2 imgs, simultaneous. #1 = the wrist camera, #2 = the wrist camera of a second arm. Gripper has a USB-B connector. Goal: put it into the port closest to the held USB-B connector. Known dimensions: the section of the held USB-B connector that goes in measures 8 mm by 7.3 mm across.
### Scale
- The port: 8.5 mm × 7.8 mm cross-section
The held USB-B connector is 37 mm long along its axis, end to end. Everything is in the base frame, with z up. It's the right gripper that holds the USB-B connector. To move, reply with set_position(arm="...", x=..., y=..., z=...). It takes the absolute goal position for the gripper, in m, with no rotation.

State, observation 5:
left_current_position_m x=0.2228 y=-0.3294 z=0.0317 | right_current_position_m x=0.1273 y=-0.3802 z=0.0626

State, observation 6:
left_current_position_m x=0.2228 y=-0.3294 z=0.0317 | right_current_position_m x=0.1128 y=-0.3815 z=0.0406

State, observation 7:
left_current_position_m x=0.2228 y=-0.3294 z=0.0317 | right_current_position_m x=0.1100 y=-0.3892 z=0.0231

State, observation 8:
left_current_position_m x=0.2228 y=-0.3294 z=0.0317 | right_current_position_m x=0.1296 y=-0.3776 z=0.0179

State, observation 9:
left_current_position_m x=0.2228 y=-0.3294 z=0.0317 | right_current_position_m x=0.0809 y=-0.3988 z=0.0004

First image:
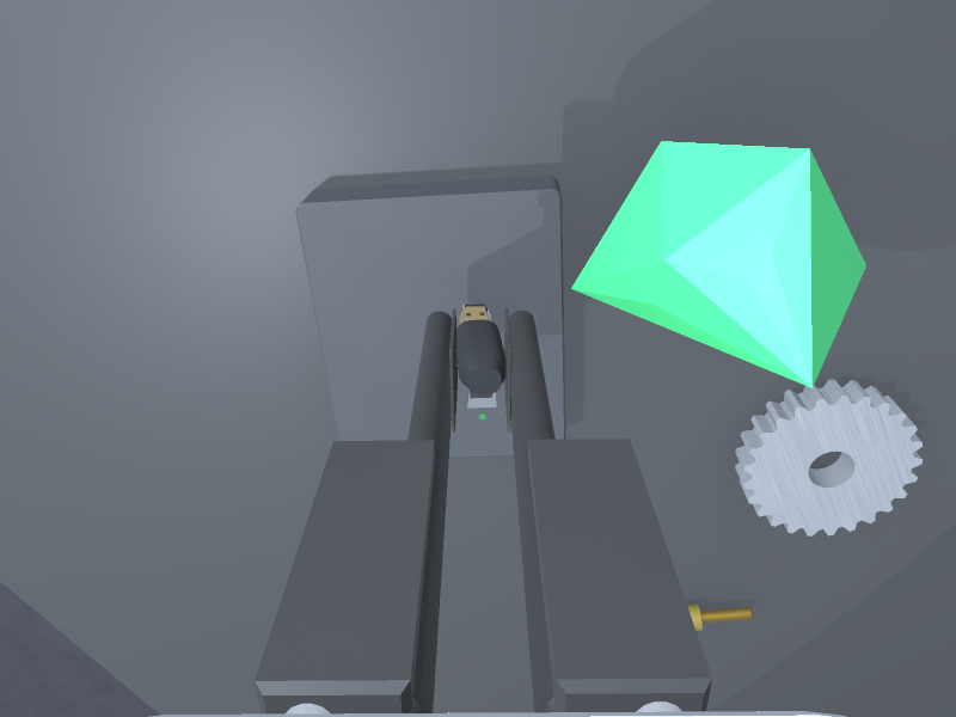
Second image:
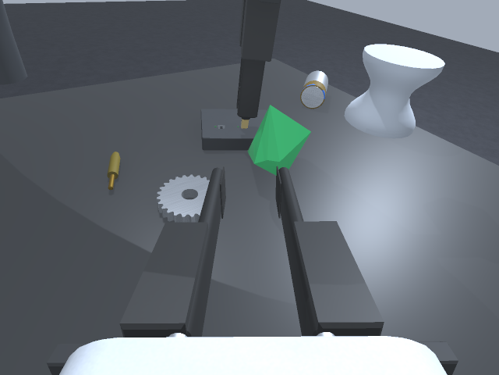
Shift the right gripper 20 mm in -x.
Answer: set_position(arm="right", x=0.0609, y=-0.3988, z=0.0004)
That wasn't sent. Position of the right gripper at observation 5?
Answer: x=0.1273 y=-0.3802 z=0.0626
